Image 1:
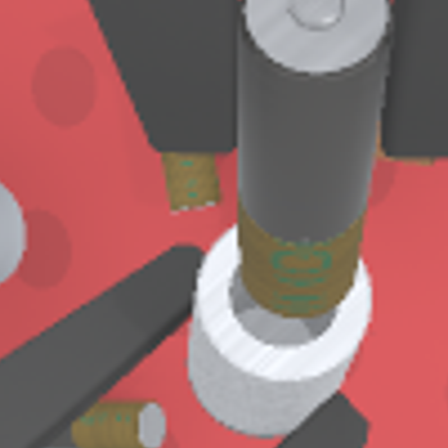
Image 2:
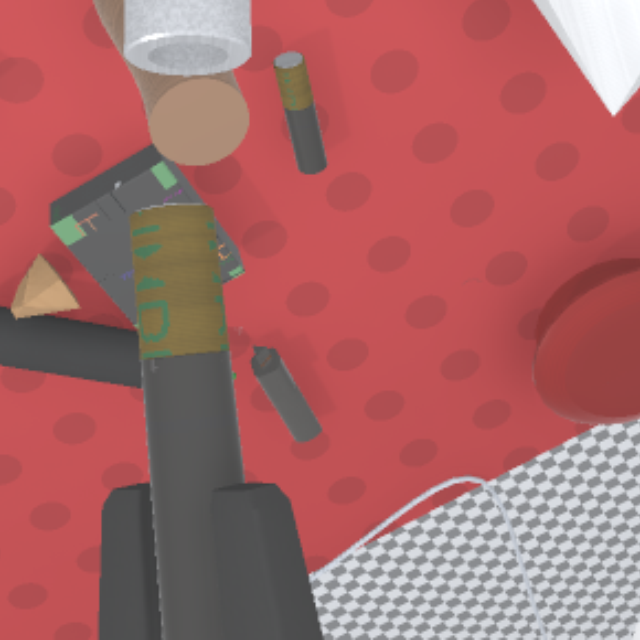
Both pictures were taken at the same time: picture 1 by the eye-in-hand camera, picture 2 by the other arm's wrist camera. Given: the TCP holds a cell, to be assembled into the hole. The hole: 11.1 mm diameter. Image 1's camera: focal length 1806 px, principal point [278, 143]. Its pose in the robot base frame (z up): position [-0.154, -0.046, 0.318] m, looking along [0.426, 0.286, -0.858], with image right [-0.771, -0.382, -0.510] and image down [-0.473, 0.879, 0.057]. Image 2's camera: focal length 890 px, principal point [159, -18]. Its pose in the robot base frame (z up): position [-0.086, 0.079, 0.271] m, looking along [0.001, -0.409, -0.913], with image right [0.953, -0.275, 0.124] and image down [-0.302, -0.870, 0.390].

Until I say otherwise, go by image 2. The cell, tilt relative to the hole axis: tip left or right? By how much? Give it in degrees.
left, 5.7°
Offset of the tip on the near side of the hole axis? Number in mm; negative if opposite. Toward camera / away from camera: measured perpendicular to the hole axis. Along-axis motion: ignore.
+3.4
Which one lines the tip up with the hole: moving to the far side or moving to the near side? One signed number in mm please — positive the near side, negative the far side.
-3.4
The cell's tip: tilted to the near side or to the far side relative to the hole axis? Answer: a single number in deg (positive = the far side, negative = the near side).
-0.2
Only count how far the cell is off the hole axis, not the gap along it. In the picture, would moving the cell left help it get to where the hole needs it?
No
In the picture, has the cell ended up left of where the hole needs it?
Yes
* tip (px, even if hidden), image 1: [298, 264]
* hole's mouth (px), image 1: [284, 293]
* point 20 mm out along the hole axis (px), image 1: [304, 226]
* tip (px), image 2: [171, 210]
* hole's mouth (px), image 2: [187, 56]
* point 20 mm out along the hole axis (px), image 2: [189, 204]
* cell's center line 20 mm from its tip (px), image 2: [188, 386]
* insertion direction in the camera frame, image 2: [0.00, -0.91, 0.41]
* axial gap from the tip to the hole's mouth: 21.3 mm
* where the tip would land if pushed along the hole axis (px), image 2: [170, 48]
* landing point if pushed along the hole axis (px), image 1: [277, 332]
